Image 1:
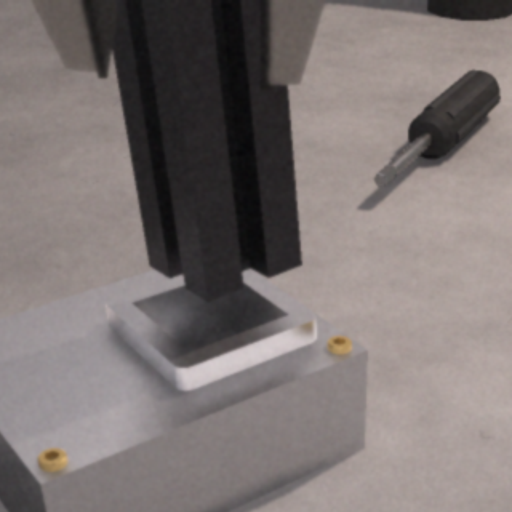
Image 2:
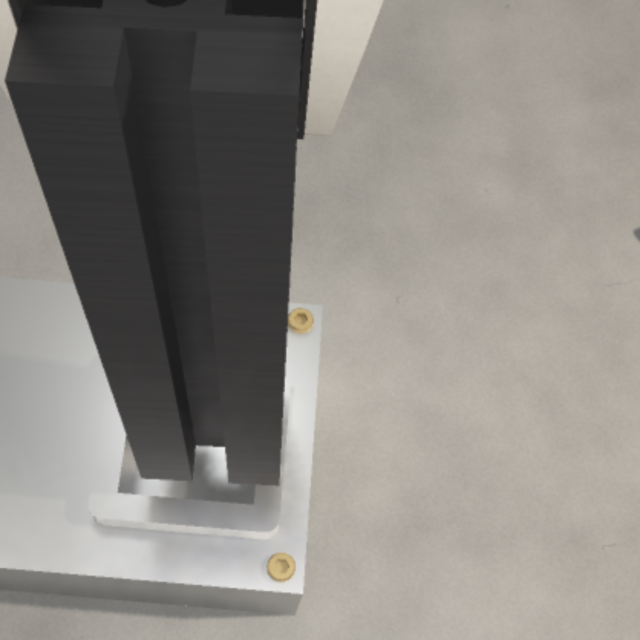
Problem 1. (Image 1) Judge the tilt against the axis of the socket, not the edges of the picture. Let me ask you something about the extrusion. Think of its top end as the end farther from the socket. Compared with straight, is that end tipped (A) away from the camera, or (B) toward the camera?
A
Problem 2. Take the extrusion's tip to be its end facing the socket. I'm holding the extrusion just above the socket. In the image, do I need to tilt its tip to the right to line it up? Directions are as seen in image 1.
No
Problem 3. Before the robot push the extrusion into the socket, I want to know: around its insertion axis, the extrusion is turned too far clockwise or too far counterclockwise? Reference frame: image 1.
Too far counterclockwise
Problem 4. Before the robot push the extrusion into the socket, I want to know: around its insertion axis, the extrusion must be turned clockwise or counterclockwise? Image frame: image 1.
Clockwise
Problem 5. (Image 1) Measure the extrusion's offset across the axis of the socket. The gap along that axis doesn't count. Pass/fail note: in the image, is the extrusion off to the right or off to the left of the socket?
Off to the right
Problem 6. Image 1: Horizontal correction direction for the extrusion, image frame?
left
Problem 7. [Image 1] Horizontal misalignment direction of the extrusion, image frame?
right
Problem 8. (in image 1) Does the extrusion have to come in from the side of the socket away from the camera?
Yes
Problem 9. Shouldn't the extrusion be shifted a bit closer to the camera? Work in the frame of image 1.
Yes
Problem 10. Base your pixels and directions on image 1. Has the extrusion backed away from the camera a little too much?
Yes
